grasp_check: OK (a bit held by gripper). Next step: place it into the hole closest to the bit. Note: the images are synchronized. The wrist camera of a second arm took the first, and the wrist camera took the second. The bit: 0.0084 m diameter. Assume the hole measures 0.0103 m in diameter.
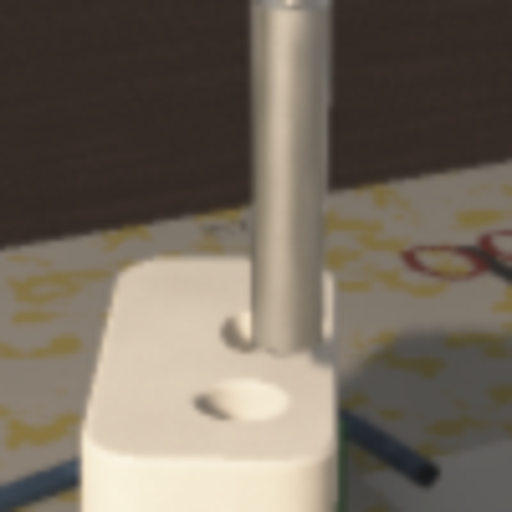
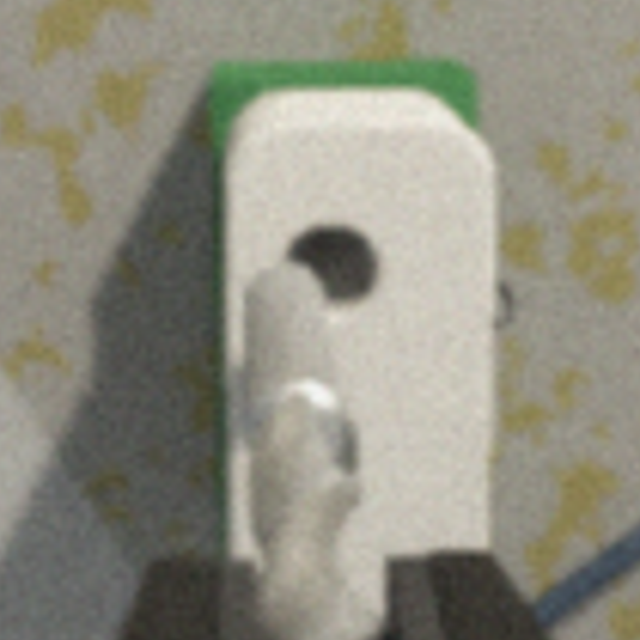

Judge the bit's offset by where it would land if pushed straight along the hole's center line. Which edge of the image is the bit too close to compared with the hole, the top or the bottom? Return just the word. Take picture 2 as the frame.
bottom
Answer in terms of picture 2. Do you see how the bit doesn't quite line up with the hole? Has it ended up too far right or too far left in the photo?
It's ended up too far left.
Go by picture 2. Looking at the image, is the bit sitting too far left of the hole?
Yes
